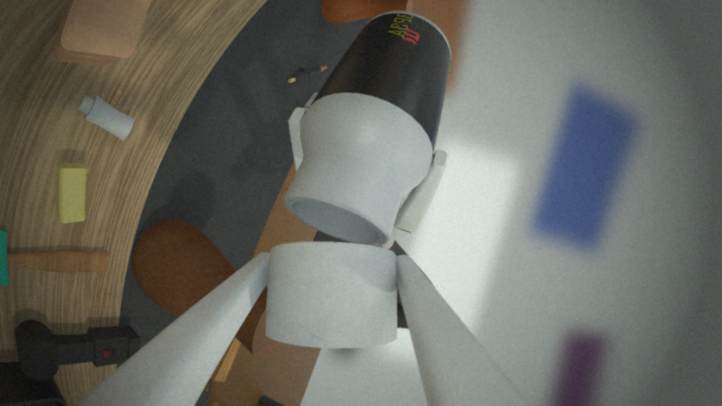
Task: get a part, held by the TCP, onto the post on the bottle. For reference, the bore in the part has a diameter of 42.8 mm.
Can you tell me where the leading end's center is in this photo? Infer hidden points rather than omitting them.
(332, 255)
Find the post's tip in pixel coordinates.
(334, 224)
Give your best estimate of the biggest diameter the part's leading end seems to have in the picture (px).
125 px
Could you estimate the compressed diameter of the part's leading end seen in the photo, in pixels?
23 px
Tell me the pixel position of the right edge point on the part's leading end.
(392, 257)
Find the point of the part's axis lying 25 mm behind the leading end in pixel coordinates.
(331, 324)
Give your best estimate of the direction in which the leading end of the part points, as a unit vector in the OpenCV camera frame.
[0.01, -0.93, 0.37]
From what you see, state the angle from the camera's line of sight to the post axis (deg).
74°
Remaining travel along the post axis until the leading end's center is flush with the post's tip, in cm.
1.09 cm
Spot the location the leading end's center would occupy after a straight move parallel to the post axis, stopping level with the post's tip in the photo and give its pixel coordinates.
(342, 228)
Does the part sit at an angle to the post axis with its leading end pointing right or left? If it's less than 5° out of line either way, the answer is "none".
left
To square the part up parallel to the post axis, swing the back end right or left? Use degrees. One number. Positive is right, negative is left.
-18
